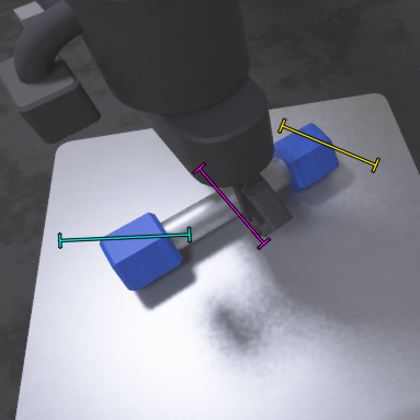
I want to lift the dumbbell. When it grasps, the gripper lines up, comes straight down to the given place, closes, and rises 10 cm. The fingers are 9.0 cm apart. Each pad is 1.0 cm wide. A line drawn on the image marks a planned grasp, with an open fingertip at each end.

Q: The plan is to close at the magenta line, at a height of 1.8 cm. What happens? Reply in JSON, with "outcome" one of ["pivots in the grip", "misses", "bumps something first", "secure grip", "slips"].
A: {"outcome": "secure grip"}
